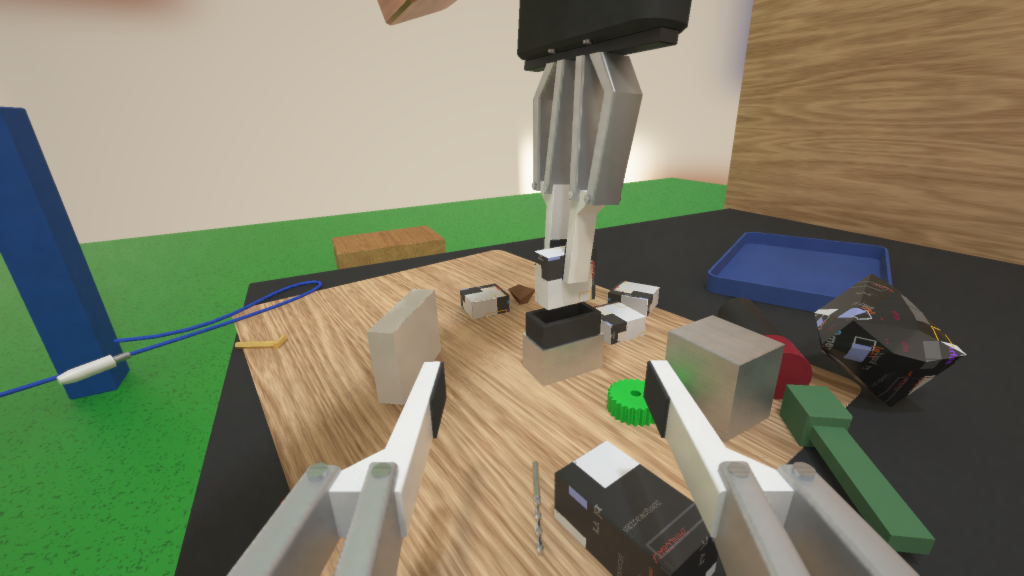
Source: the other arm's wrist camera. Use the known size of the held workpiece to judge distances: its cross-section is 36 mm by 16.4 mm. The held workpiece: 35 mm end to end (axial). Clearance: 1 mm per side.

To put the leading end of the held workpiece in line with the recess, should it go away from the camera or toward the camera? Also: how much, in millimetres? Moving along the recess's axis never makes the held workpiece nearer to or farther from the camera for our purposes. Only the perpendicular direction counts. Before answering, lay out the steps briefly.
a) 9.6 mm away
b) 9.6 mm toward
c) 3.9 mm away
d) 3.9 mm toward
Bottom at (565, 300), recess at (563, 312)
Gap along the axis ≈ 10.3 mm
Pushed straight in, it lands at (564, 314)
Its miss has a component of 2.4 px toward the camera
Scale that way ≈ 0.62 px/mm
Offset = 2.4 / 0.62 = 3.9 mm
Final answer: c
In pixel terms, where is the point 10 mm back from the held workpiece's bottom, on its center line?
(565, 286)
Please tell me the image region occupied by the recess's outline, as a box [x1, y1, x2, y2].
[531, 301, 594, 323]
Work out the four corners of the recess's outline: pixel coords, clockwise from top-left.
(531, 313), (578, 301), (594, 311), (545, 323)
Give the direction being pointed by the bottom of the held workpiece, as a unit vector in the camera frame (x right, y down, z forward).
[0.03, 0.93, 0.36]
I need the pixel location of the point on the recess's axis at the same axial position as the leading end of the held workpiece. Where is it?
(563, 298)
